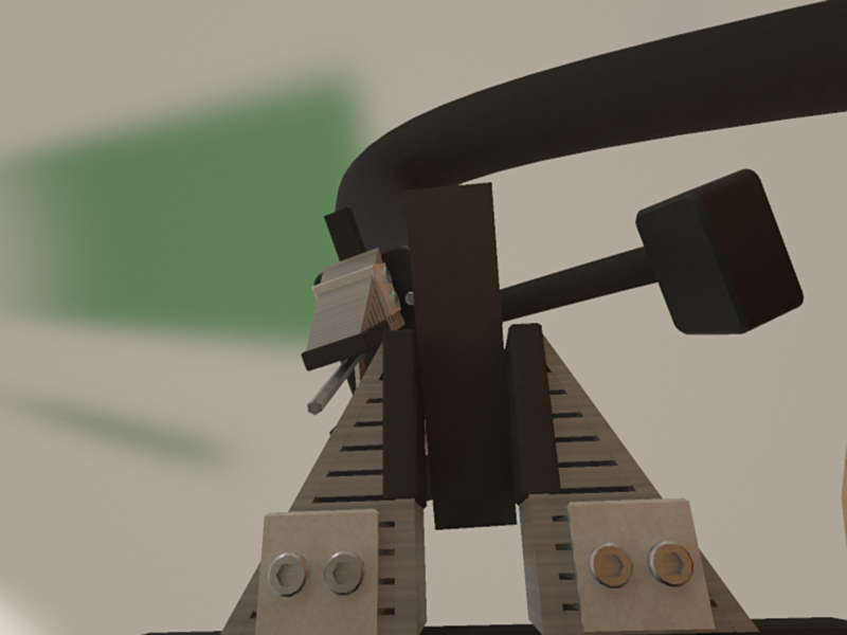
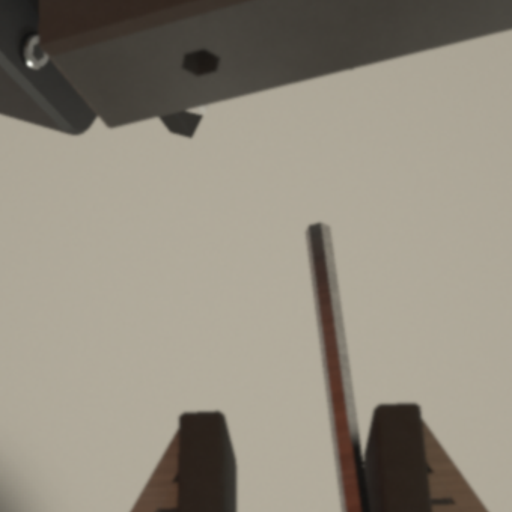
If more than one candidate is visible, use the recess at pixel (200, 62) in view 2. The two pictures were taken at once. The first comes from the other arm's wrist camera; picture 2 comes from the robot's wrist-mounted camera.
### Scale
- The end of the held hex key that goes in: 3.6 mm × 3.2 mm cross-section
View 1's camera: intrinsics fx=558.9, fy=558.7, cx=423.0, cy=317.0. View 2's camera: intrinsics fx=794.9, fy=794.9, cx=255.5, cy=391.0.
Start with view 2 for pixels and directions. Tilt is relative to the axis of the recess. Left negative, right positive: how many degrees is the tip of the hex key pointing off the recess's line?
-2°
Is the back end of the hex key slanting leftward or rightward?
It slants rightward.
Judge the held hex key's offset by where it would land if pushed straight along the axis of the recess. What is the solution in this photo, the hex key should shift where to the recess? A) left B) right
A
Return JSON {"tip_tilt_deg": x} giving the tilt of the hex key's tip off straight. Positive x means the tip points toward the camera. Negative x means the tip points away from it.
{"tip_tilt_deg": -3}
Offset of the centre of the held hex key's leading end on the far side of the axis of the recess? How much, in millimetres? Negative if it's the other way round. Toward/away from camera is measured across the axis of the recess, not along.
31.0
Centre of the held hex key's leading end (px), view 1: x=314, y=408
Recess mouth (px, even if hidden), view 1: x=467, y=423
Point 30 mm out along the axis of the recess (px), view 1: x=462, y=388
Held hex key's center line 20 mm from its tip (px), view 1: x=335, y=382
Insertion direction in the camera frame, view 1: [-0.03, 0.12, -0.99]
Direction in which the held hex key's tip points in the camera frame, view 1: [-0.07, 0.17, -0.98]
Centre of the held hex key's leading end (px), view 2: x=317, y=227
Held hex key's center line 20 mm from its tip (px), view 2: x=335, y=359
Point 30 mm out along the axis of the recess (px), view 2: x=213, y=329
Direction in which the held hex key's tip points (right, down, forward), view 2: [-0.09, -0.94, 0.33]
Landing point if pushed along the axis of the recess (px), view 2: x=315, y=200
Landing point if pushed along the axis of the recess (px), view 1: x=309, y=413
